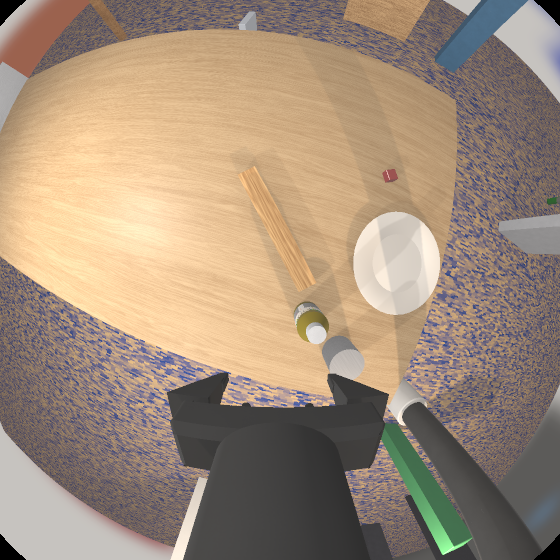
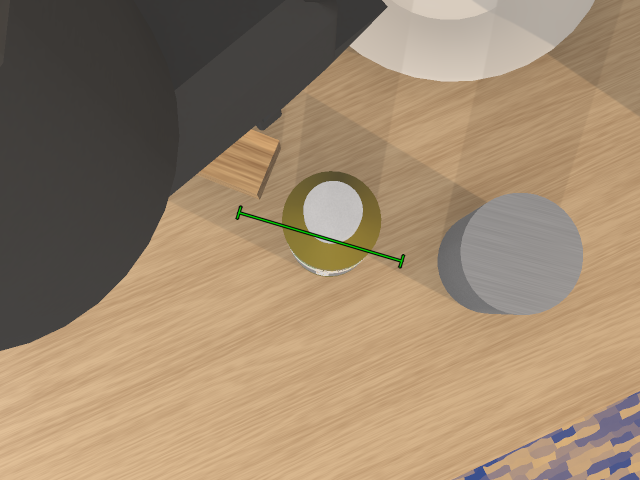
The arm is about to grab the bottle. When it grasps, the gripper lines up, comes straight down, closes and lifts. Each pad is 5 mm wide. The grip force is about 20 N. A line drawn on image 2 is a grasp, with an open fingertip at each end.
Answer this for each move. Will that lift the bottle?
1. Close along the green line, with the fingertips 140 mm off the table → No.
